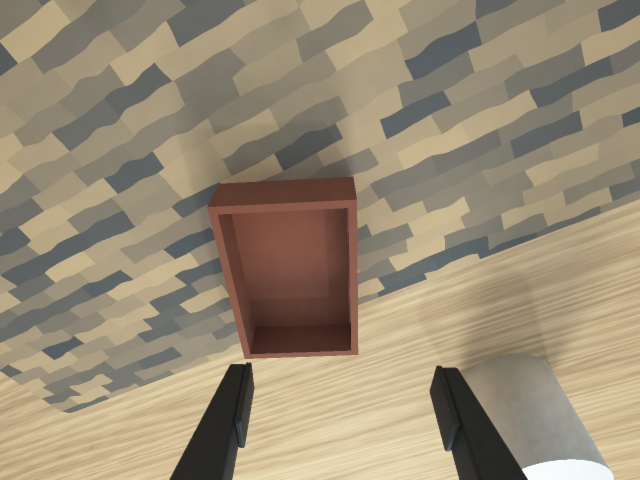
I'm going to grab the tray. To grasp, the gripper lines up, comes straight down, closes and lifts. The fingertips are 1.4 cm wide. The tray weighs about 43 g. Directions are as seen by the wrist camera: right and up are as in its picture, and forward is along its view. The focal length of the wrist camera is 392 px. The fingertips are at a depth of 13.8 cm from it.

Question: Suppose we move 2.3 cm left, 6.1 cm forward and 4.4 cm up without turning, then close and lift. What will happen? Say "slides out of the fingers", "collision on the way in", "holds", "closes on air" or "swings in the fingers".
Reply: collision on the way in
